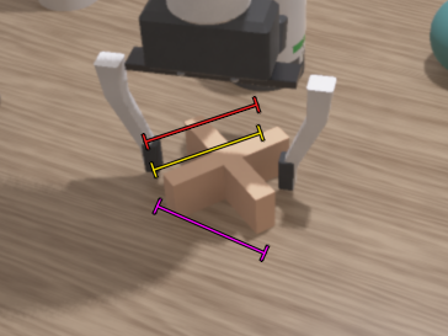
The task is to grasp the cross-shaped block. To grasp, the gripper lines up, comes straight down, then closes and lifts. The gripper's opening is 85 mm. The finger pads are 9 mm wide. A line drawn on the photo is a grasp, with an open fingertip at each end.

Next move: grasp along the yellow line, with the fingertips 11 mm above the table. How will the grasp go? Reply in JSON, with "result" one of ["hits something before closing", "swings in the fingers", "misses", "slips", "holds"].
{"result": "holds"}
